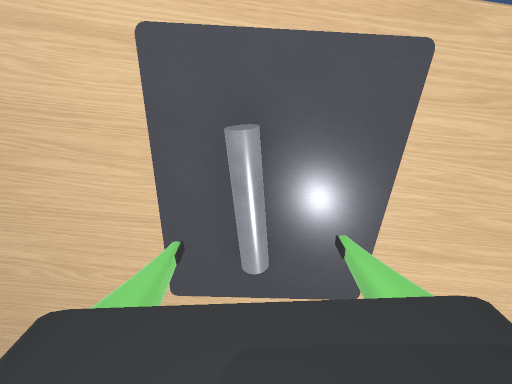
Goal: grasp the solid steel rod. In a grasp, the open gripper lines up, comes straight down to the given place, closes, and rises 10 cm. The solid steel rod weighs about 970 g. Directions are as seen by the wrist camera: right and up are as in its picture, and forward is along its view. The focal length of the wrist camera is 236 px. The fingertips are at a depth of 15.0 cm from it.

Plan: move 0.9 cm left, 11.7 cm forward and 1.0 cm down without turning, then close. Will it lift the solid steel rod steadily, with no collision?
No.

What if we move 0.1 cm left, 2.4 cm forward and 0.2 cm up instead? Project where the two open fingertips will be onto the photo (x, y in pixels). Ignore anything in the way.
[192, 235] and [323, 230]

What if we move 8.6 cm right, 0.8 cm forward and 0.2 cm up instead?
[316, 239] and [461, 234]
